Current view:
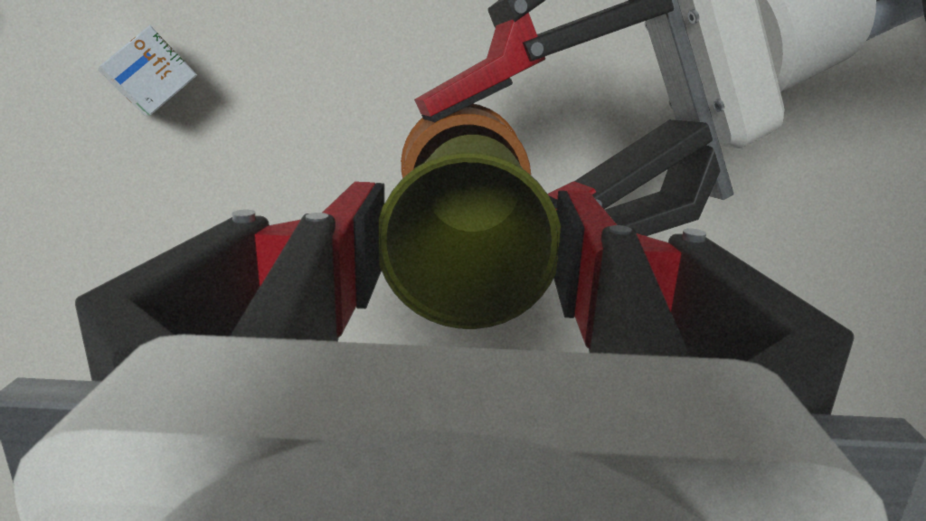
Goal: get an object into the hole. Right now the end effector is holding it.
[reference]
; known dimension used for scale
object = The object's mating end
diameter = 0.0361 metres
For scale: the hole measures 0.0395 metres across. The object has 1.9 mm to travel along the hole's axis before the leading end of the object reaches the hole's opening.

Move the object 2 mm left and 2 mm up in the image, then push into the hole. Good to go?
Not yet. Tilt the object's back end 6° right, pivoting on its tip. Then make that move, and push it straight in.
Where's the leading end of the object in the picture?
(472, 185)
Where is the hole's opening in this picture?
(467, 180)
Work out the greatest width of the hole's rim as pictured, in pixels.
110 px
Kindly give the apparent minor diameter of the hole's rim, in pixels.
107 px
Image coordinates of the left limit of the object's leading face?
(422, 185)
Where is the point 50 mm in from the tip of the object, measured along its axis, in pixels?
(469, 229)
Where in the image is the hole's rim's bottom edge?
(467, 232)
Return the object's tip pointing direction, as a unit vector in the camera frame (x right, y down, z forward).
[0.03, -0.37, 0.93]
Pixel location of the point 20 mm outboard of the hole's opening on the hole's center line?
(472, 192)
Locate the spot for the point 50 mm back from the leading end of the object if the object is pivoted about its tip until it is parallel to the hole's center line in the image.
(486, 224)
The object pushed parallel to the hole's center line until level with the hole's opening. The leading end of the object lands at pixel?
(472, 184)
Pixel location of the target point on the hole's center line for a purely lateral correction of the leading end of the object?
(467, 181)
